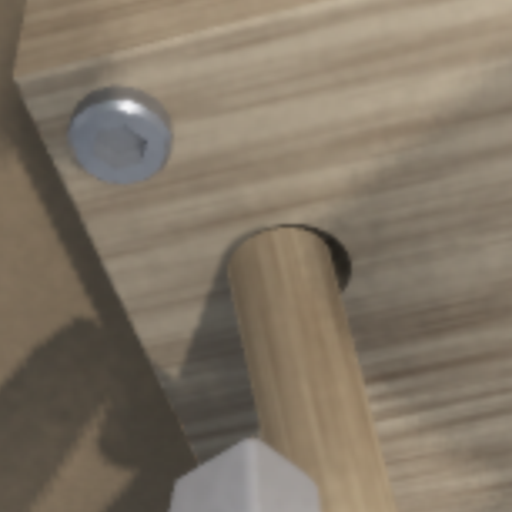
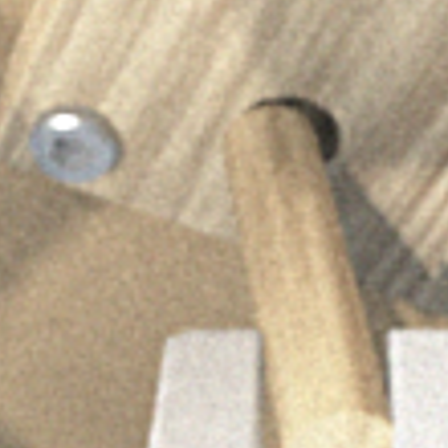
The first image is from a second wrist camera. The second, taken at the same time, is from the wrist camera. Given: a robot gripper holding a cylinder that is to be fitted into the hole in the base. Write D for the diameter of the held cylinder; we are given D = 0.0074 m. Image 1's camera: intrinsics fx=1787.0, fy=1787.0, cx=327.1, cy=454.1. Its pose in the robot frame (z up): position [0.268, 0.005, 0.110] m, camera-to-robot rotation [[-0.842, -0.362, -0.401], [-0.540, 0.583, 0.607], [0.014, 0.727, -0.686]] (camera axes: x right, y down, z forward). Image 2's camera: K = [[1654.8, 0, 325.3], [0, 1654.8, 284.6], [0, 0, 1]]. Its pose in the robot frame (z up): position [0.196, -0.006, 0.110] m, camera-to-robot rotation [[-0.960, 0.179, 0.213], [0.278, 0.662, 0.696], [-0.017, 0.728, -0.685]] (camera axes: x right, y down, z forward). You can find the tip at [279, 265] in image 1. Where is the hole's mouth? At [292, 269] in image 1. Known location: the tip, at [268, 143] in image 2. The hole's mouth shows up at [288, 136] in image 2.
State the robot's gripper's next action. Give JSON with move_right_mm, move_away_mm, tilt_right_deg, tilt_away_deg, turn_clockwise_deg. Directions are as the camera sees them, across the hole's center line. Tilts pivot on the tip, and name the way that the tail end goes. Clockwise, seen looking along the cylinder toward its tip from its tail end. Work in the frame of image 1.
{"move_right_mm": 1.0, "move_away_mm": 1.1, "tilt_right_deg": -10, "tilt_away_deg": -5, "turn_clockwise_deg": 0}
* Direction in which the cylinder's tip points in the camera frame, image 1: [-0.19, -0.78, 0.60]
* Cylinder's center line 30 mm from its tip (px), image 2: [335, 426]
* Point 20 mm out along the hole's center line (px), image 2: [278, 327]
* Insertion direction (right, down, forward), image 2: [0.02, -0.73, 0.69]
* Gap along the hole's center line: 1 mm
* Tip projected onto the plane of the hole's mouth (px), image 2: [268, 136]
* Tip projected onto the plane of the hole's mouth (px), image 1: [279, 257]
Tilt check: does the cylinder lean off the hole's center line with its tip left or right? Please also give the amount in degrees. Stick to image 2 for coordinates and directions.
Left, 10°
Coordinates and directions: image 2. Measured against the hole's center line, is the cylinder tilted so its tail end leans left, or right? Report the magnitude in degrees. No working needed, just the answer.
Right, 10°
